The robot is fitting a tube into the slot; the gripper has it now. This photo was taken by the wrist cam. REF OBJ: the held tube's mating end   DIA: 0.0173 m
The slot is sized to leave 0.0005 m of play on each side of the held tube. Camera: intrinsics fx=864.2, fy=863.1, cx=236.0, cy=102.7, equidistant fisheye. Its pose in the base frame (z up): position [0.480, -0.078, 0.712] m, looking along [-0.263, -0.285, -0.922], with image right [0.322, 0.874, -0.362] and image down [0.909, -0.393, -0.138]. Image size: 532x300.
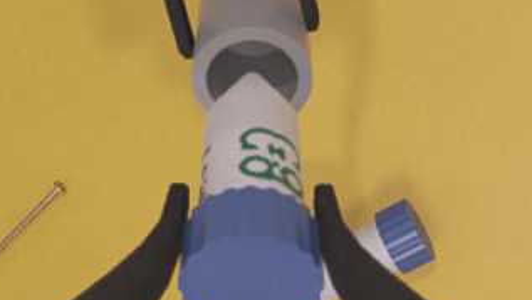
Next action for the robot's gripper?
It's lined up and straight, so push it straight in.
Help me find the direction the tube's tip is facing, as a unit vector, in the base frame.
[-0.72, 0.00, -0.69]
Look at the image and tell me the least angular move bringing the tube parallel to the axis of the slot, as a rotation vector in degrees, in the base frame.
[0, 0, 0]
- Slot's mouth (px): (252, 80)
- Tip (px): (252, 81)
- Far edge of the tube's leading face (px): (252, 90)
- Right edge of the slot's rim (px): (298, 80)
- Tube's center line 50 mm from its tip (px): (251, 259)
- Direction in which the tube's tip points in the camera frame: [0.02, -0.56, 0.83]
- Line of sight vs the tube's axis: 32.7°
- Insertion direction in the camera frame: [0.02, -0.56, 0.83]
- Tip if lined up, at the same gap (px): (252, 81)
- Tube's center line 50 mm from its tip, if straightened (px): (251, 259)
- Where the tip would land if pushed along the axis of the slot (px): (252, 80)
